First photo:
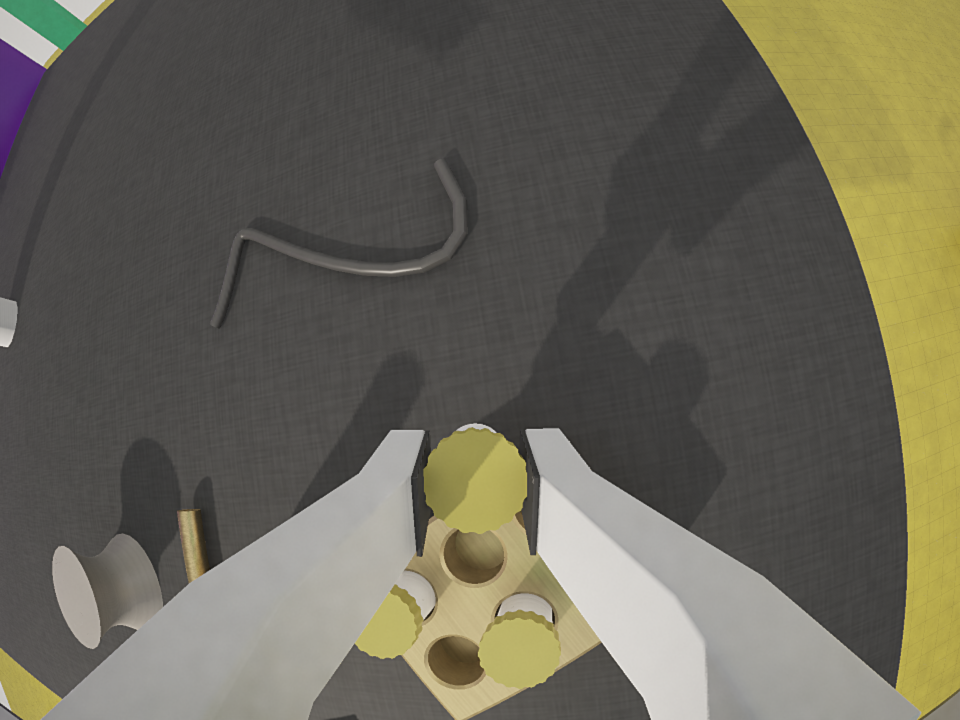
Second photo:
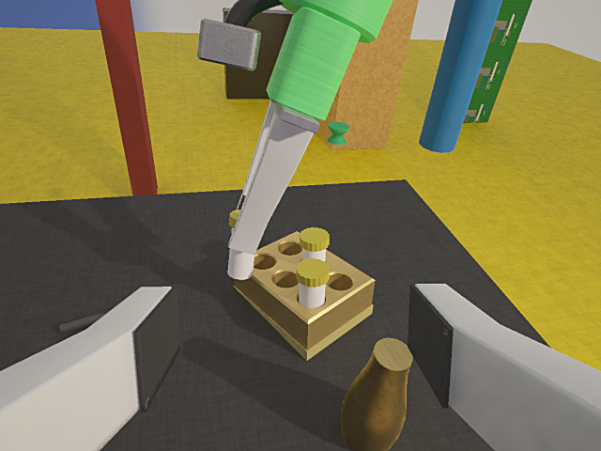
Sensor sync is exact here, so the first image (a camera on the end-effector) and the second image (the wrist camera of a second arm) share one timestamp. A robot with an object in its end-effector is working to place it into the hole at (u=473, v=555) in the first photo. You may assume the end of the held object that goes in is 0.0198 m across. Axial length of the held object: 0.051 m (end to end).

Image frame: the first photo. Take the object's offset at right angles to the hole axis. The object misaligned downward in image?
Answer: No

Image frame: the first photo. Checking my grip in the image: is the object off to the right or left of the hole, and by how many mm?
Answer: Right, 1.6 mm

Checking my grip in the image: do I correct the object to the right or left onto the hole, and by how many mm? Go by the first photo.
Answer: Left, 1.6 mm

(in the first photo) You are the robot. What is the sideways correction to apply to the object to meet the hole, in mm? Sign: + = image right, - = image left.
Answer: -1.6 mm

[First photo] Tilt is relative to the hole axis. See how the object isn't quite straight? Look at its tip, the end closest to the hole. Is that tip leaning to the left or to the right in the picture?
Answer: Left

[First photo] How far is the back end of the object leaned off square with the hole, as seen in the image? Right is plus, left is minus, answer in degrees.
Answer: 9.0°

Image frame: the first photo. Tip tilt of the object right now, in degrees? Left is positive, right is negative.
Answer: +9.0°

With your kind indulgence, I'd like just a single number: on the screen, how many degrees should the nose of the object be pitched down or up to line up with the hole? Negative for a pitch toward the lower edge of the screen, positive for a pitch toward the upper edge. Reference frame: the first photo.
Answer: -8.6°

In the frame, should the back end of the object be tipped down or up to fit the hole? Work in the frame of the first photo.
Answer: up

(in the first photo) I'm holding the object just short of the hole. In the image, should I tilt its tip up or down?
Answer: Down
